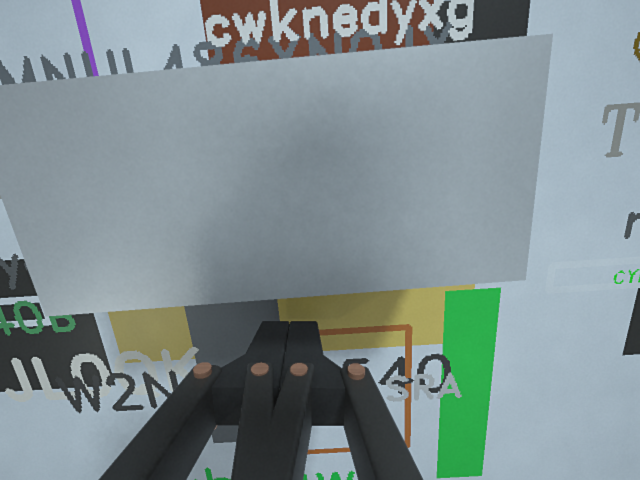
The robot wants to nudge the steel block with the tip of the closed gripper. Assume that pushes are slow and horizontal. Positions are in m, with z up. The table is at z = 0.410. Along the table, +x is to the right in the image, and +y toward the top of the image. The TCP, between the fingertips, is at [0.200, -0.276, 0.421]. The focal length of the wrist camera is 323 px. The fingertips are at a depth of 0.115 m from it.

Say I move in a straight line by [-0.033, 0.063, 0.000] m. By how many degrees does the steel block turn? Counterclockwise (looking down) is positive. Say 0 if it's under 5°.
-24
